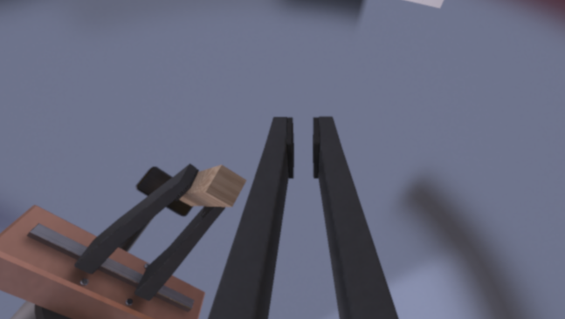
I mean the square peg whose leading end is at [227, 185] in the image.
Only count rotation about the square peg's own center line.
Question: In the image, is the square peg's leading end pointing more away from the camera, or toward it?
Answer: Toward
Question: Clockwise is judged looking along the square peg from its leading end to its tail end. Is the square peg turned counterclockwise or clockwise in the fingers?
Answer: Counterclockwise
